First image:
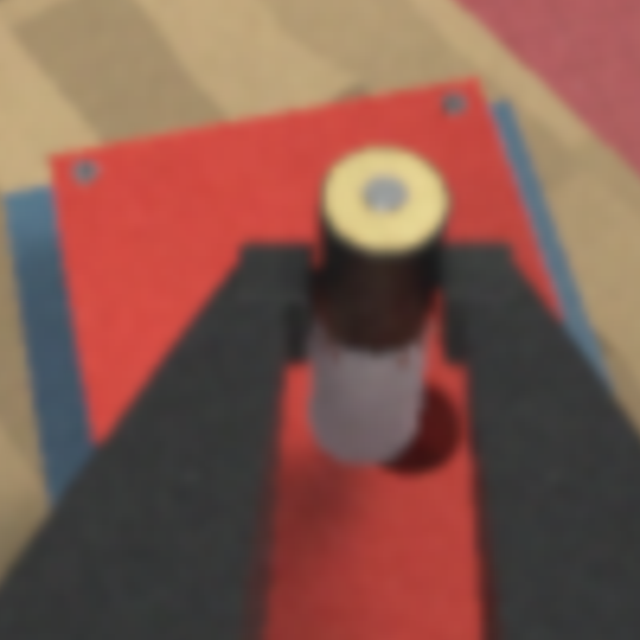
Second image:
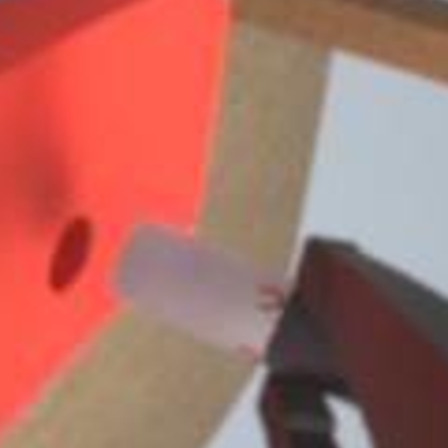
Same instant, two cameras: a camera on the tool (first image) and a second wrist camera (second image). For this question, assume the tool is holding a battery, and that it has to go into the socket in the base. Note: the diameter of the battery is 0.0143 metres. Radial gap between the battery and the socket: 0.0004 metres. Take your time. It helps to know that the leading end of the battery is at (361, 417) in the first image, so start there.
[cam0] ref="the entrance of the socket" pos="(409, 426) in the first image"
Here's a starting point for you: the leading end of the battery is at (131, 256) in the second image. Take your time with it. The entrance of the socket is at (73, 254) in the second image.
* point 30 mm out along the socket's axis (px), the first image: (415, 314)
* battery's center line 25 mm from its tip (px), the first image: (372, 318)
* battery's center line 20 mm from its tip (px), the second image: (236, 304)
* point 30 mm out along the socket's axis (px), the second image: (221, 315)
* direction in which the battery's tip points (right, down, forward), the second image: [-0.83, -0.38, 0.40]
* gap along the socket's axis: 14 mm
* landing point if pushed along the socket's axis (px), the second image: (63, 229)
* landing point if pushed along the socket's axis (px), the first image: (361, 463)
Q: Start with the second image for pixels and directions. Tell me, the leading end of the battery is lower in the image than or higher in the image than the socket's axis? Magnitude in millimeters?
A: 4 mm higher
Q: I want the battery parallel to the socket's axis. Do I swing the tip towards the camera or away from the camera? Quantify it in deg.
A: 1 degree away
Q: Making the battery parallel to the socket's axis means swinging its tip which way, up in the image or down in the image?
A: down
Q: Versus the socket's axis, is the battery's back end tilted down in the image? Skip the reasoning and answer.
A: yes
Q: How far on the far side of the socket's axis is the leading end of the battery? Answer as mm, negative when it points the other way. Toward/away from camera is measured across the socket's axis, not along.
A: -8
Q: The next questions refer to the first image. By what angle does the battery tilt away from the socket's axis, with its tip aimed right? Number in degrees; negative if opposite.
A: -3
